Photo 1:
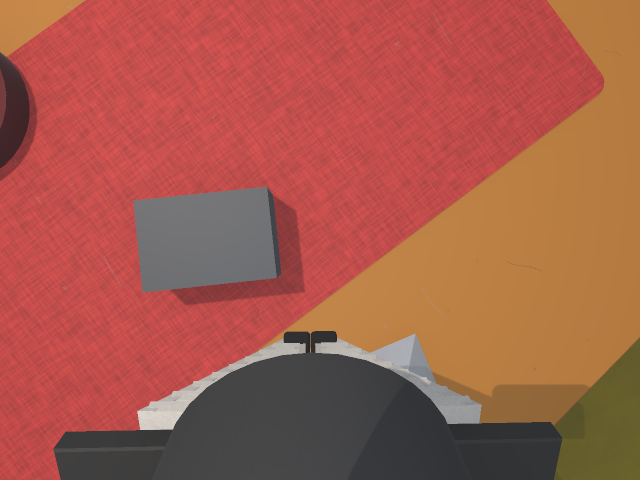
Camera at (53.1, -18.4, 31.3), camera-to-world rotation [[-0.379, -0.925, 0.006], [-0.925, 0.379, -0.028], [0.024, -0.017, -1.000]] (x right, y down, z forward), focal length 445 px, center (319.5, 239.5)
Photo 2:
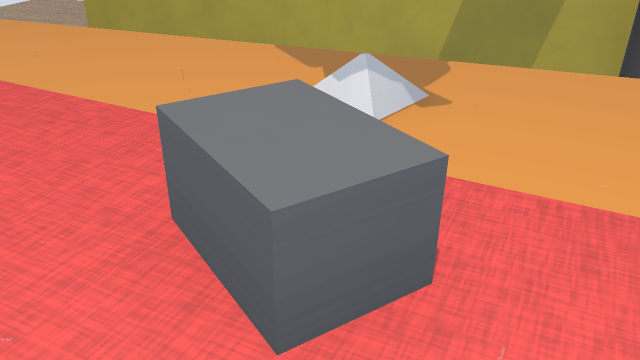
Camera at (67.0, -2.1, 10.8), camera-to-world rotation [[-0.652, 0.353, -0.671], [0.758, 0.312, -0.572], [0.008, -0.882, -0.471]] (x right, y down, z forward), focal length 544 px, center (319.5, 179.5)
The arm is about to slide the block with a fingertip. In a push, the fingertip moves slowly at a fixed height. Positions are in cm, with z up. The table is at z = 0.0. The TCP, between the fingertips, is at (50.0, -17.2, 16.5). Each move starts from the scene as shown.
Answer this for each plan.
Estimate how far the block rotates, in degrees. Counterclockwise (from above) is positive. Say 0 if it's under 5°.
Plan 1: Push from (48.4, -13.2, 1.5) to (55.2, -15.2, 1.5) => 18
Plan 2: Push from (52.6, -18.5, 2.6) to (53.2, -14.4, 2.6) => -31
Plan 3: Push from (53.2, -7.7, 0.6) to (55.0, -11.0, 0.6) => -8
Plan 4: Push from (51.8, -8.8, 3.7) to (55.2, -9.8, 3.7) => -17
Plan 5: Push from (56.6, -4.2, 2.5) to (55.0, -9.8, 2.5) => 21
